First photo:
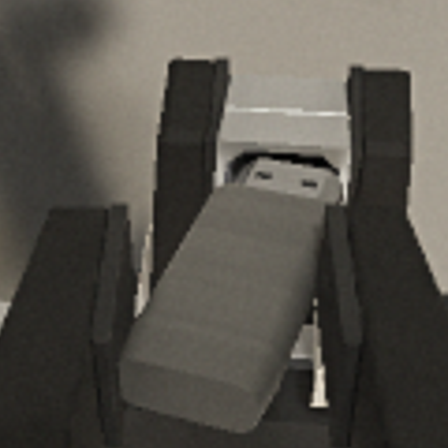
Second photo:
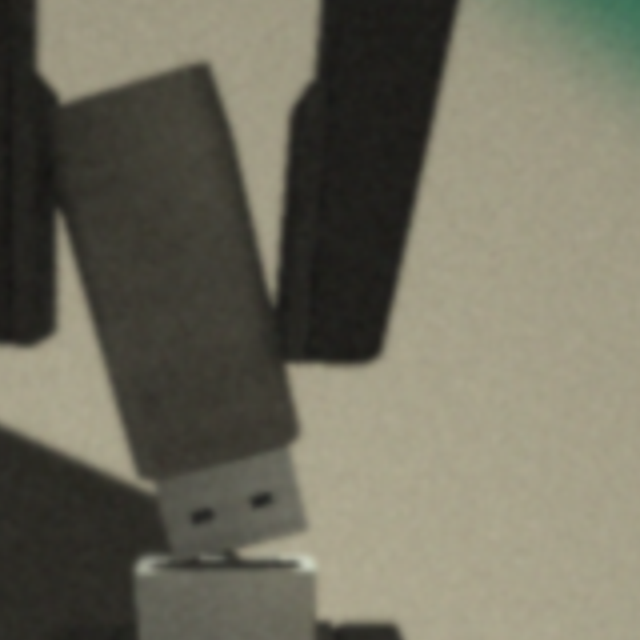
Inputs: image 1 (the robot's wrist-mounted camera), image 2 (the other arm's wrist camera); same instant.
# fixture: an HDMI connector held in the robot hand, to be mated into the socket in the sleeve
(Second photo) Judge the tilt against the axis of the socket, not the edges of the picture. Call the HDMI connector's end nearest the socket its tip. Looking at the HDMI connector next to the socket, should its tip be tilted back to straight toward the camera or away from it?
Its tip should be tilted back toward the camera.
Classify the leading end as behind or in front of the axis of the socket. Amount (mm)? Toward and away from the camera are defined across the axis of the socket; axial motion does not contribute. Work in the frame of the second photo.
Behind, 0.7 mm
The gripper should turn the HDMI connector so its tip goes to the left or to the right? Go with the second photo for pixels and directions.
So the tip goes to the left.
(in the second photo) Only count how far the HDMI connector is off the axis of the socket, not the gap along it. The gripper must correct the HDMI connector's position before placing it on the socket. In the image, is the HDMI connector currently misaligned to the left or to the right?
To the right
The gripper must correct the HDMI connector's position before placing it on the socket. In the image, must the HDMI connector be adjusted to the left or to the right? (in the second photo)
To the left
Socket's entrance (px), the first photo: (281, 173)
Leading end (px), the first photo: (293, 176)
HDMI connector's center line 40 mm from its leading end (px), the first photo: (193, 377)
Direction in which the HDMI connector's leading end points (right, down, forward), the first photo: [0.35, -0.59, 0.73]
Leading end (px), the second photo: (241, 543)
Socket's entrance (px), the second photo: (225, 564)
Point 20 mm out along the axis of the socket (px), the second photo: (223, 364)
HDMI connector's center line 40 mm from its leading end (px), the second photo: (133, 126)
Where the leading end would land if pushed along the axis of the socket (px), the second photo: (241, 563)
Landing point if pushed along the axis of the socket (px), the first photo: (294, 169)
